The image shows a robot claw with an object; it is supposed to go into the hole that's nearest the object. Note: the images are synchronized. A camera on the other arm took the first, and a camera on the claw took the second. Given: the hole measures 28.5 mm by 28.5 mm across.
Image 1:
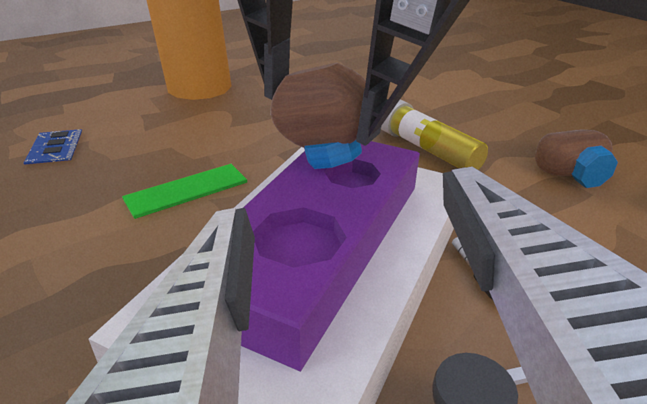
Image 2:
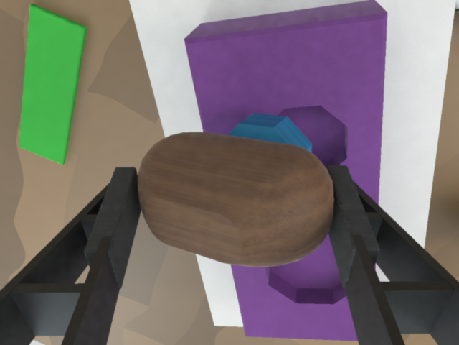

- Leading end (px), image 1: (335, 159)
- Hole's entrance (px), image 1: (352, 172)
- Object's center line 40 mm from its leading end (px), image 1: (315, 86)
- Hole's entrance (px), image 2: (304, 145)
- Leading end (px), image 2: (273, 152)
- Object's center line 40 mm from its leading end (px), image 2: (209, 211)
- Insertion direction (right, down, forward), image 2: [0.16, -0.52, 0.84]
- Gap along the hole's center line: 5 mm
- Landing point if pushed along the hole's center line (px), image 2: (274, 145)
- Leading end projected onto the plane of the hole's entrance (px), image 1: (335, 167)
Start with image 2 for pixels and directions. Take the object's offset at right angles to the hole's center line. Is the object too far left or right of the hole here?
left
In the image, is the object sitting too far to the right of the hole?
No
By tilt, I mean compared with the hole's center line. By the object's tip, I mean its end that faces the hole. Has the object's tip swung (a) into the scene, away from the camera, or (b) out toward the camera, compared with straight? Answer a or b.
a
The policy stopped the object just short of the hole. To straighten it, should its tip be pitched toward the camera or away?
Its tip should be pitched toward the camera.
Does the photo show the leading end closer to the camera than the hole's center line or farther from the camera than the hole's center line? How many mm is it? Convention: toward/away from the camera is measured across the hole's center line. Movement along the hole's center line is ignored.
Farther, 1 mm
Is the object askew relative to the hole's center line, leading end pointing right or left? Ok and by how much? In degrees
Right, 21 deg
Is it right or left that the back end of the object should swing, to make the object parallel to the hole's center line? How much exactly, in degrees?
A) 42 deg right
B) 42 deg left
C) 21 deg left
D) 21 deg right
D
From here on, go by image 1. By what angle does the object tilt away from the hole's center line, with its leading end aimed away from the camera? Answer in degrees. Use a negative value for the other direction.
-13
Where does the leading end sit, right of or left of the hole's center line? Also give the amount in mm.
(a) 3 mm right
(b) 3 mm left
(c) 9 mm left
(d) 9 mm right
c
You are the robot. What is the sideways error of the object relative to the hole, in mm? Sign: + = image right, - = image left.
-9 mm
